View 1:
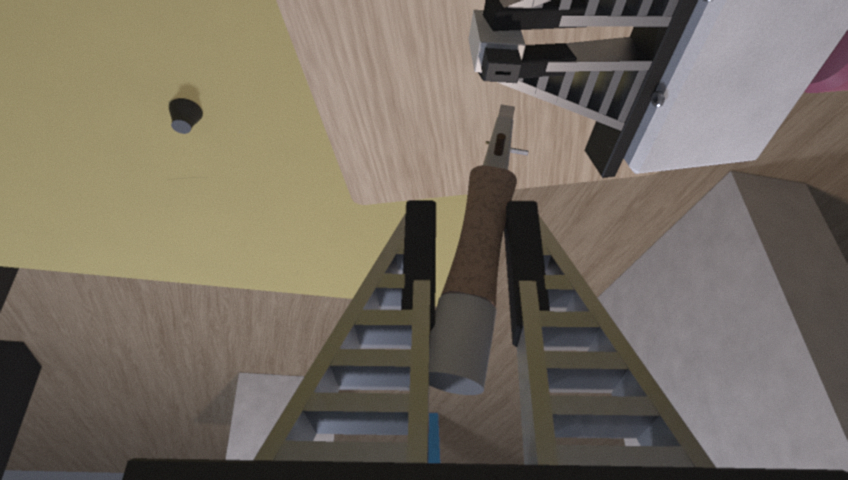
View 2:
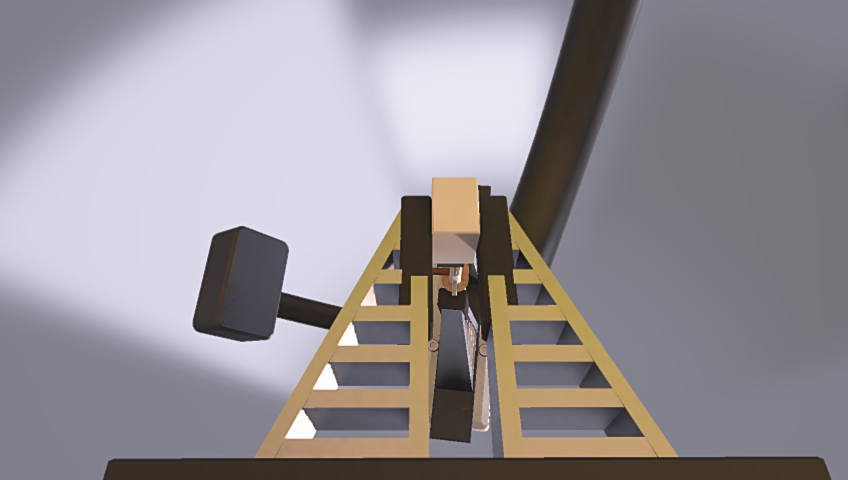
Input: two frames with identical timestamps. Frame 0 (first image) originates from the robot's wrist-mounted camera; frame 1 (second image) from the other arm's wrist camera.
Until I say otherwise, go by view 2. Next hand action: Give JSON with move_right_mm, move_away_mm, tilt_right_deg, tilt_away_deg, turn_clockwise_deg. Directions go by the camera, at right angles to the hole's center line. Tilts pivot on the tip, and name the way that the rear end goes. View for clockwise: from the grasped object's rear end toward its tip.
{"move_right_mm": -1.8, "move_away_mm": -0.3, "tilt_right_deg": -1, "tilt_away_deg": -15, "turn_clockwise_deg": 3}
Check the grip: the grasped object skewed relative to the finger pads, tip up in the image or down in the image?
down
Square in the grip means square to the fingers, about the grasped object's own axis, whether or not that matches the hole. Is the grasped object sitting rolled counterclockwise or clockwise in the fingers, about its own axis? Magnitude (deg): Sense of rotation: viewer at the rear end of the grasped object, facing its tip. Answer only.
3.1° clockwise
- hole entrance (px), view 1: (503, 73)
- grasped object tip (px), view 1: (507, 106)
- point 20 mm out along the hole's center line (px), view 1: (514, 121)
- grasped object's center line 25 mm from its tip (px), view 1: (493, 176)
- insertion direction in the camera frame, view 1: [-0.05, -0.76, 0.65]
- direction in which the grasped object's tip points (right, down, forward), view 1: [0.21, -0.76, 0.61]
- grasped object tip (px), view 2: (455, 266)
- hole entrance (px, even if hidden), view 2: (449, 249)
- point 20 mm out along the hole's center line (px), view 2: (446, 277)
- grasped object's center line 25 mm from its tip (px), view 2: (455, 273)
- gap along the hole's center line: 11.6 mm
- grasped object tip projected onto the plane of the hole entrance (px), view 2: (457, 249)
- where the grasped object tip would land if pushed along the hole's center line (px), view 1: (501, 79)
